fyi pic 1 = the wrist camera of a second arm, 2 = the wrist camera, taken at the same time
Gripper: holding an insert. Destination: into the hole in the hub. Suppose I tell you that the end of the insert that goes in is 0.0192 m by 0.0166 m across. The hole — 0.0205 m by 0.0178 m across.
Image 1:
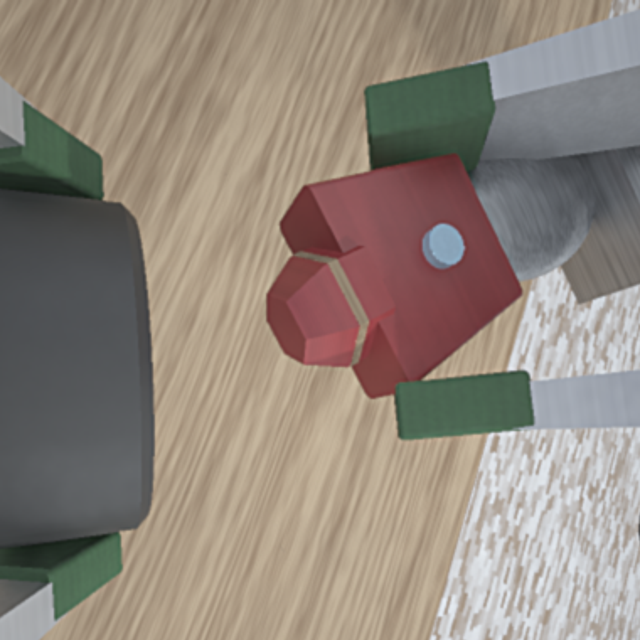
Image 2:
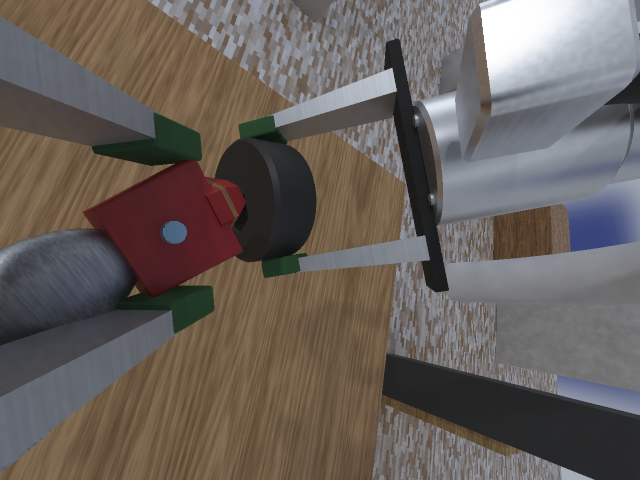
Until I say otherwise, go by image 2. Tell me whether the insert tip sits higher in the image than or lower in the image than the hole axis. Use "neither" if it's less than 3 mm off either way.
Higher
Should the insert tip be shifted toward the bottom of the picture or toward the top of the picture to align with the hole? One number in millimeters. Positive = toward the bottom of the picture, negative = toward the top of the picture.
6.1
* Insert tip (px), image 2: (234, 196)
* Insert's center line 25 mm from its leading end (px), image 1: (408, 268)
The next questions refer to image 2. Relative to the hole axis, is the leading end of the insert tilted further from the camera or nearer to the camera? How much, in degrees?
5° further
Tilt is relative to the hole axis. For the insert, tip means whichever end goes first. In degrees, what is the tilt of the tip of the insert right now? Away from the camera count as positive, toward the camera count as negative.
+5°
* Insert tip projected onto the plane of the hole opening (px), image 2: (277, 196)
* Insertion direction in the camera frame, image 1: [-0.92, 0.05, -0.40]
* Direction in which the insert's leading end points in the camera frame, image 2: [0.57, -0.50, 0.65]
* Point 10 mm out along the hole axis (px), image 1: (185, 351)
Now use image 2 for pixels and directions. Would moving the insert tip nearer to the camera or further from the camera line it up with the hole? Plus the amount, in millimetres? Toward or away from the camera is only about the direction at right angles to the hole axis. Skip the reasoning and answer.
33.2 mm further
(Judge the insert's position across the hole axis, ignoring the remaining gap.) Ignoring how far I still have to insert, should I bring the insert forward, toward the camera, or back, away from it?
I should bring it back.
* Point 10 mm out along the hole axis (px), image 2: (216, 211)
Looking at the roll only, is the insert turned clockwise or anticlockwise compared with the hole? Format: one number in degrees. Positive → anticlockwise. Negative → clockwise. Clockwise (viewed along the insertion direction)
-10
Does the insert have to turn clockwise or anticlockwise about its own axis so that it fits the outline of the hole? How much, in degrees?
10° anticlockwise
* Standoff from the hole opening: 19.0 mm
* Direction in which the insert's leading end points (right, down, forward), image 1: [-0.81, 0.47, -0.34]
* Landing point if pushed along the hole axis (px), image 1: (152, 327)
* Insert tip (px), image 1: (284, 329)
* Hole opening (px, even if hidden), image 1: (134, 352)
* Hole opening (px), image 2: (235, 211)
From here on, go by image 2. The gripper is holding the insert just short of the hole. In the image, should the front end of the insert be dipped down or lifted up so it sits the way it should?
down
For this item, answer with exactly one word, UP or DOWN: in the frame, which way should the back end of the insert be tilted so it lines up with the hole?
UP
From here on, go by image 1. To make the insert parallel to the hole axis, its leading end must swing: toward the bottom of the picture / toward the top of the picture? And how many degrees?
25° up
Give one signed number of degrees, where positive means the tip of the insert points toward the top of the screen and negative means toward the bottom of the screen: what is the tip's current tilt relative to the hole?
-25
